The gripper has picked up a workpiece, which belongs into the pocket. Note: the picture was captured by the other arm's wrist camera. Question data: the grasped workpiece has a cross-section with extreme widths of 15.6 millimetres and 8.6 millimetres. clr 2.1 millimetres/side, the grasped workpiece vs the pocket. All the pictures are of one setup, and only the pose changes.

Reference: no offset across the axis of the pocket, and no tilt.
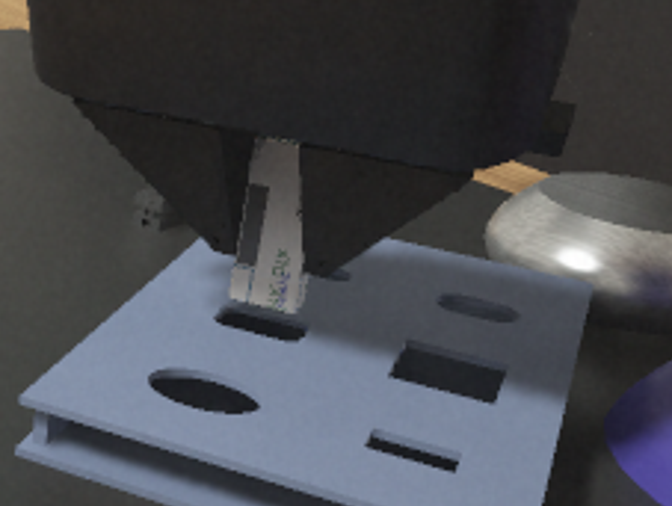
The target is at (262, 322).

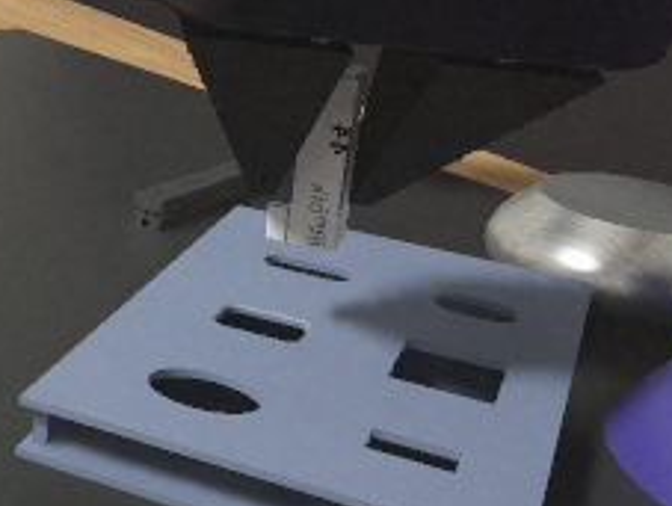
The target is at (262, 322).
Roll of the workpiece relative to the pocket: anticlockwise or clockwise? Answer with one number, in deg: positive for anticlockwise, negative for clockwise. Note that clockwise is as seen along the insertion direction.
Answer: 0
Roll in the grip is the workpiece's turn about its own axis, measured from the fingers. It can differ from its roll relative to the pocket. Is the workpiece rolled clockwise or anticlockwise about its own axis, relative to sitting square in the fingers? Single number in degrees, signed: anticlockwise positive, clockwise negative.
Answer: -31
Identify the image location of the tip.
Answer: (305, 237)
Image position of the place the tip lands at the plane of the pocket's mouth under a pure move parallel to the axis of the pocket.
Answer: (287, 329)
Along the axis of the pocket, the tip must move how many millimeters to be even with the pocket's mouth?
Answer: 22.4 mm

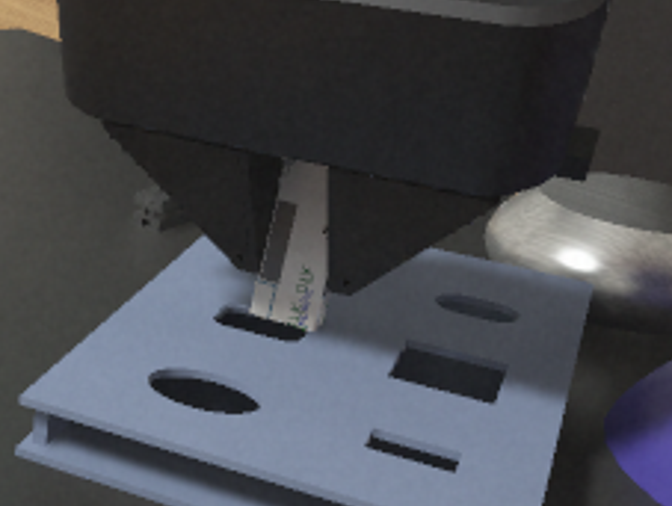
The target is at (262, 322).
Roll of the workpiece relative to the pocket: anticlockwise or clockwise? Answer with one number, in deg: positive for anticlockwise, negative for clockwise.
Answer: 0
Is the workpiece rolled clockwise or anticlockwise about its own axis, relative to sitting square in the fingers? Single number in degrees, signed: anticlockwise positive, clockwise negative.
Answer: 0
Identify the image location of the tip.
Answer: (286, 317)
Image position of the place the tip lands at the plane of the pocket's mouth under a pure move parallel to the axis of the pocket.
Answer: (285, 321)
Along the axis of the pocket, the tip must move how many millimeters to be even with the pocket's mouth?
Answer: 0.9 mm

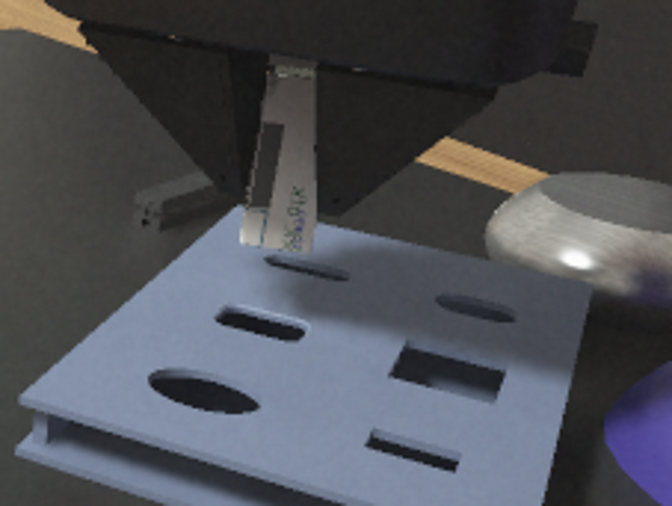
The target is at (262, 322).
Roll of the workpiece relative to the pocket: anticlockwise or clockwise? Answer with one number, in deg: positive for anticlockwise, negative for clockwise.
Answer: 15
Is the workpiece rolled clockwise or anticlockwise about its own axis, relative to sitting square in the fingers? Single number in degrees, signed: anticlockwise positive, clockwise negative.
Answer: 15
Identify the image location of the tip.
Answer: (275, 242)
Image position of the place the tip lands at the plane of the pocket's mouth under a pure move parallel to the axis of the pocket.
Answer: (260, 321)
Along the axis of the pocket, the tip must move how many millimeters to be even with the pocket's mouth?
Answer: 19.4 mm

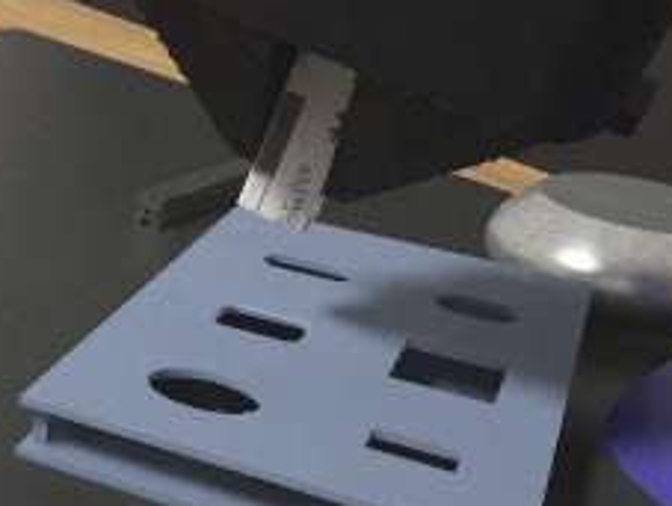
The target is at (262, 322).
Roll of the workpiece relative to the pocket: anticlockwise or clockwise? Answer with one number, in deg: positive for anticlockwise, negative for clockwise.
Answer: 0
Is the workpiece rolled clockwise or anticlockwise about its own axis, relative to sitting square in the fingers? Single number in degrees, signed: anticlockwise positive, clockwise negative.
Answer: 0
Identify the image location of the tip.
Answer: (275, 212)
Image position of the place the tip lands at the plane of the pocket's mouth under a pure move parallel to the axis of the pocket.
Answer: (254, 331)
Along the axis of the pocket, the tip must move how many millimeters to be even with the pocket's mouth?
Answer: 28.2 mm

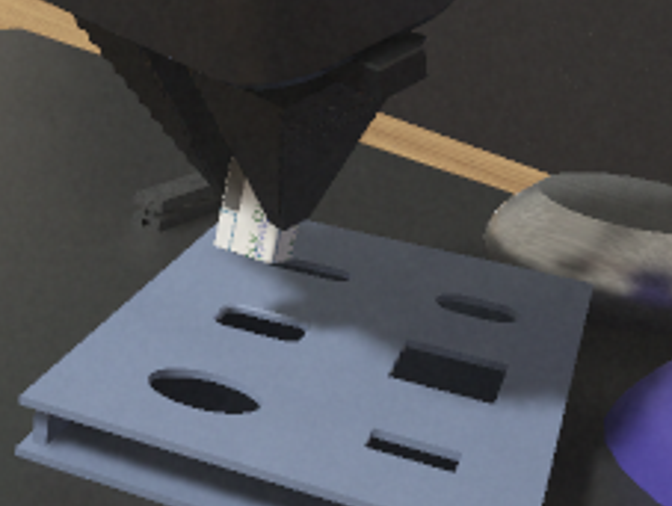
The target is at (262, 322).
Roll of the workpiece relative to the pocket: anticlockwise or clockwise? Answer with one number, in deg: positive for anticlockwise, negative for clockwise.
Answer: -19
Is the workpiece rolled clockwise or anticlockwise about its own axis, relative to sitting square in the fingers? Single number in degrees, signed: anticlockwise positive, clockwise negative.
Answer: 18
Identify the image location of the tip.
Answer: (252, 253)
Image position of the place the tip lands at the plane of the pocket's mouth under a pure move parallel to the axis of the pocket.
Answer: (239, 324)
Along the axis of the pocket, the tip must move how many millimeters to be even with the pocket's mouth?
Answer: 17.4 mm

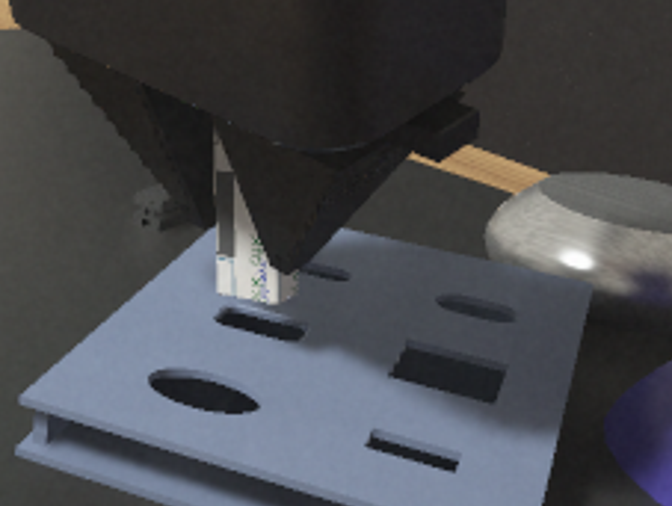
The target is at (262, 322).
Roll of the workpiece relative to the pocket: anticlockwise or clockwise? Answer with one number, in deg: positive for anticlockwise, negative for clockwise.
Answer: -16
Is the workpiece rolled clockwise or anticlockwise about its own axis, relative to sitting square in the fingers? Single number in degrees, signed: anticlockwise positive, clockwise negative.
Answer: 13
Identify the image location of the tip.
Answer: (257, 293)
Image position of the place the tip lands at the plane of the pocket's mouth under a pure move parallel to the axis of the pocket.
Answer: (248, 342)
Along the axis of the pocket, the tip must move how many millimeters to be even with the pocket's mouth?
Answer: 11.8 mm

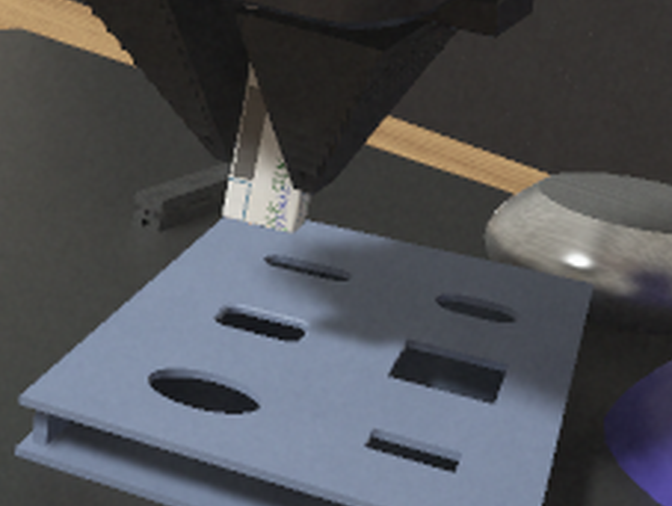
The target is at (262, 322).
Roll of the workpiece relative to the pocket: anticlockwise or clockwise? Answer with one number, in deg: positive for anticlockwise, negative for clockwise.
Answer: 0
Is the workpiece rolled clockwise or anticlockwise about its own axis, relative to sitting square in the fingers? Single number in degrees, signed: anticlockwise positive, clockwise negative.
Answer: 25
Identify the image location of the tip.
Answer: (263, 219)
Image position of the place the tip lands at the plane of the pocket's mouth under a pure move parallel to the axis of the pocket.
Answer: (241, 345)
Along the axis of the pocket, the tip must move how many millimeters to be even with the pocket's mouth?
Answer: 29.2 mm
